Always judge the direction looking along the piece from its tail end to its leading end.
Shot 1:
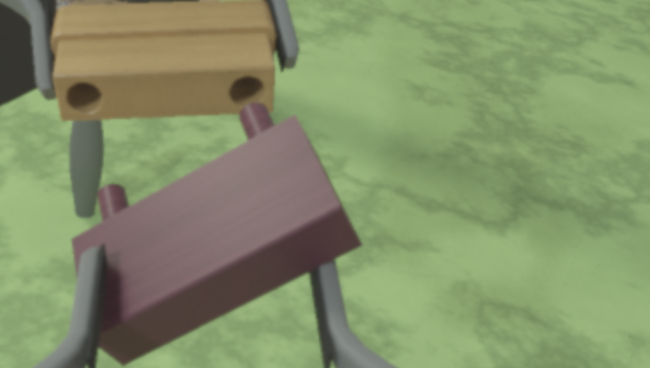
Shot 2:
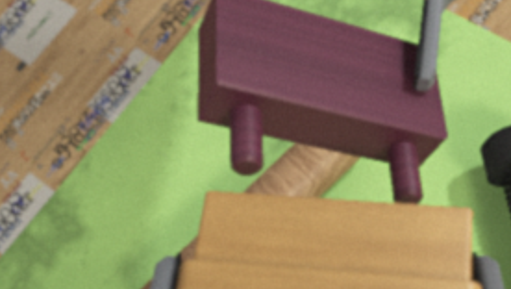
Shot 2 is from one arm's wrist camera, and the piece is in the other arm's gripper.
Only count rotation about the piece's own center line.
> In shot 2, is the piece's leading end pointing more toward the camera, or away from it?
toward

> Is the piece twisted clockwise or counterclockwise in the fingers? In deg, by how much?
counterclockwise, 27°
